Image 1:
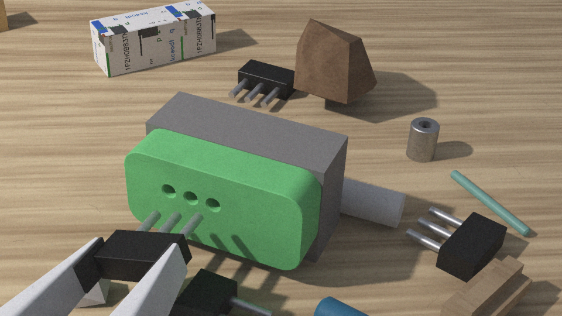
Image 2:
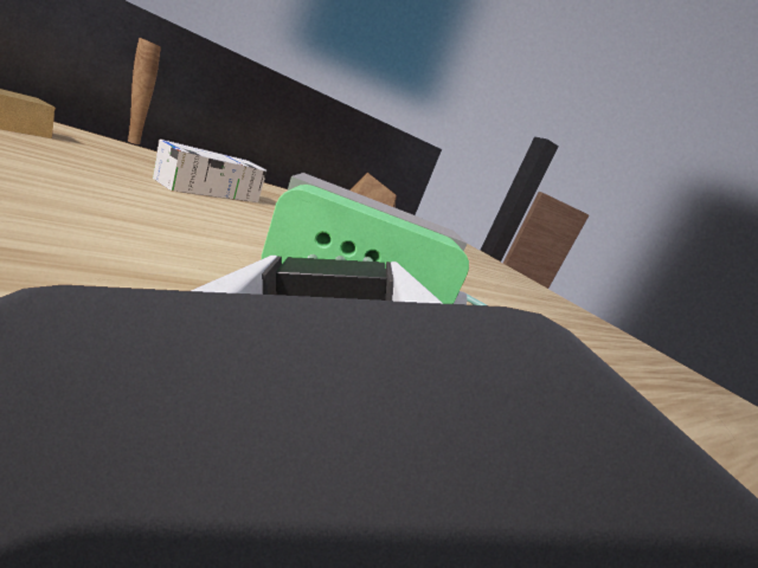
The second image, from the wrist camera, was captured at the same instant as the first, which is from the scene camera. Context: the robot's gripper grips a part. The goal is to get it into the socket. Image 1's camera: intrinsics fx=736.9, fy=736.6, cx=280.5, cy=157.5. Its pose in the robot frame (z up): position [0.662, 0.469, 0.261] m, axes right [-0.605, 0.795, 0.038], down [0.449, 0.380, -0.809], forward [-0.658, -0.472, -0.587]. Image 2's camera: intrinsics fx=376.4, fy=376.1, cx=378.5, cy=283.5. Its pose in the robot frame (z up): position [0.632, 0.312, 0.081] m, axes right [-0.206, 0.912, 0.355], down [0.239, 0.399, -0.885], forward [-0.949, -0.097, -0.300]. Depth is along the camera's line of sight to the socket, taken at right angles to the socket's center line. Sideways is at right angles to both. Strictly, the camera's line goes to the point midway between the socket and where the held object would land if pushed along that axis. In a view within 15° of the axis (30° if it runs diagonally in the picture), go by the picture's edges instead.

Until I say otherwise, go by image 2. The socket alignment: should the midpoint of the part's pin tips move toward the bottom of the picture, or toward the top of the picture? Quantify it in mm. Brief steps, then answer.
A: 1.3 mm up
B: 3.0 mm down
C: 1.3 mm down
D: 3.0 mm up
Leading end at (340, 260), socket at (348, 248)
Gap along the axis ≈ 9.7 mm
Pushed straight in, it lands at (341, 255)
Its miss has a component of 6.4 px toward the bottom of the picture
Scale that way ≈ 2.1 px/mm
Offset = 6.4 / 2.1 = 3.0 mm
=> D
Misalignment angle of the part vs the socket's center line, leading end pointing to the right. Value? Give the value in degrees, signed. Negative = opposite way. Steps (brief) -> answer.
Leading end at (340, 260)
30 mm back along its center line: (334, 282)
If it were straight, that would be at (334, 282)
The difference has a component of 0.0 px to the left
At about 2.75 px/mm, that's 0.0 / 2.75 = 0.0 mm
Its back end leans asin(0.0 / 30) = 0° that way
=> 0
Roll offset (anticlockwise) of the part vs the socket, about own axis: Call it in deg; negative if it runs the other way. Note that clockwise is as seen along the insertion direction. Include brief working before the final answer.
Across its leading end, its midline runs from (308, 259) to (372, 262)
Matched to the socket, that would run from (309, 249) to (370, 271)
So it's rolled about 17° anticlockwise
=> 17
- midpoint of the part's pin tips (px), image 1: (177, 215)
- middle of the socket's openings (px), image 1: (190, 198)
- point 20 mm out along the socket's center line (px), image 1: (169, 223)
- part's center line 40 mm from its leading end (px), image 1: (131, 270)
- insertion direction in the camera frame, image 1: [0.39, -0.53, 0.75]
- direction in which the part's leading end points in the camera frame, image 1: [0.39, -0.53, 0.75]
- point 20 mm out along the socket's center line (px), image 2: (345, 260)
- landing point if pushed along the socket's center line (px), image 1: (187, 203)
